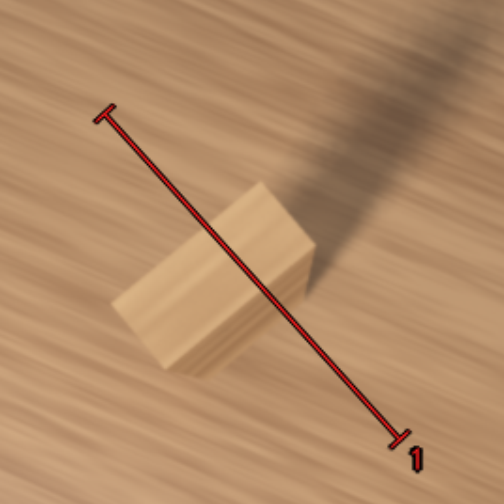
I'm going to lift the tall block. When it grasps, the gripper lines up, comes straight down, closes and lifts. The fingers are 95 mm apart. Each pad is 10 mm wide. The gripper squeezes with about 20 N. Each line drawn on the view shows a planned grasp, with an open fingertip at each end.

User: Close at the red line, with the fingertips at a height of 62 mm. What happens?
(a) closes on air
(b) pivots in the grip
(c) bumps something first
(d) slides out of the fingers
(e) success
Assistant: e
